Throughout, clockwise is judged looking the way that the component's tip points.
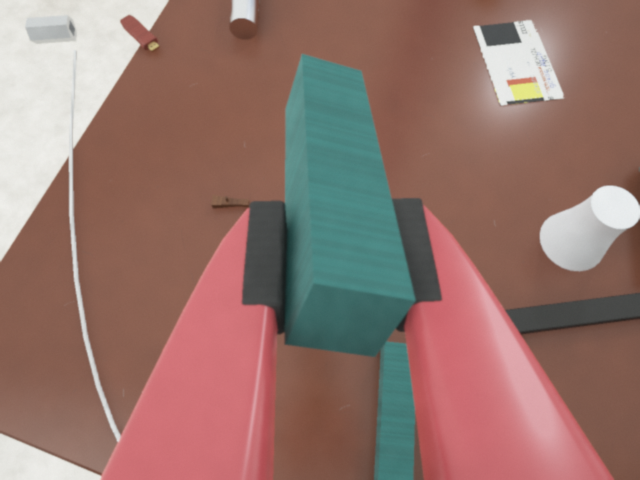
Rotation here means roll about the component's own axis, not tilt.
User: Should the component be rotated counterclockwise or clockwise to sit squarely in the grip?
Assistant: counterclockwise

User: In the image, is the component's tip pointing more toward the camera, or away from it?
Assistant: away
